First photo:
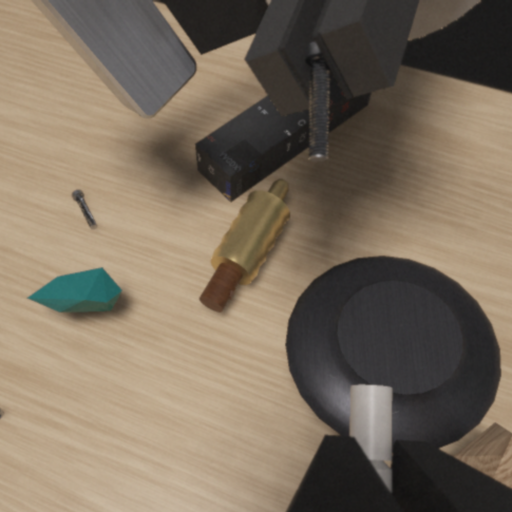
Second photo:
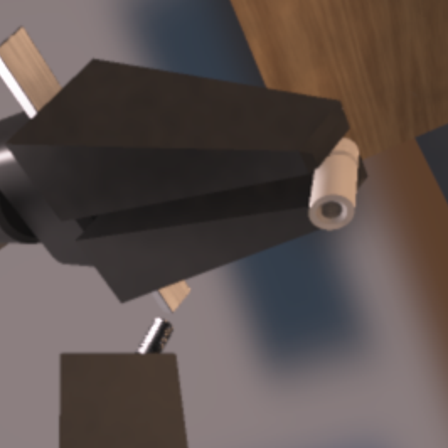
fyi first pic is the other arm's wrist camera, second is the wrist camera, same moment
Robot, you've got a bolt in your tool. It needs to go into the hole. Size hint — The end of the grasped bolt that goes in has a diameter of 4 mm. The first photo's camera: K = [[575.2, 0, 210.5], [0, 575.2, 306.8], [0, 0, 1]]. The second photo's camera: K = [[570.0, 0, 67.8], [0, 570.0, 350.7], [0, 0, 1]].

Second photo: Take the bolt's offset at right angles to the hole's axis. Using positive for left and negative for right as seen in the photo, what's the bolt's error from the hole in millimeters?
+25.5 mm
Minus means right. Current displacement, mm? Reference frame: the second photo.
25.5 mm
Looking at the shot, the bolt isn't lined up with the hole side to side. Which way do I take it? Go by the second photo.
Right
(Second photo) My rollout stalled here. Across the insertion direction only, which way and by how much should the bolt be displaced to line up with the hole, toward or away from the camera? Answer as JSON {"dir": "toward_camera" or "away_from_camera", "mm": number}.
{"dir": "away_from_camera", "mm": 2.9}
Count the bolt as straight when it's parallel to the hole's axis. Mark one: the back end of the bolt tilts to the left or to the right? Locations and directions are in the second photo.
left
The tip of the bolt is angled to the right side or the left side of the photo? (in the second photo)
It is angled to the right side.
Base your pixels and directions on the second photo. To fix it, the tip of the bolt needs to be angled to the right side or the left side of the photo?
It needs to be angled to the left side.
